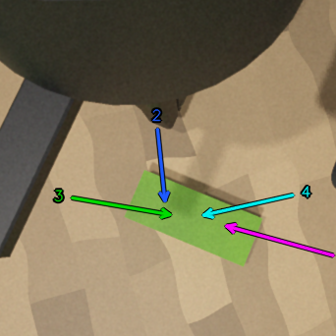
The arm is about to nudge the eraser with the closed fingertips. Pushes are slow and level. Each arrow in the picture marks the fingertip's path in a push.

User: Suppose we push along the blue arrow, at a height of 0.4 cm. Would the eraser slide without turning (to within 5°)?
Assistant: No.
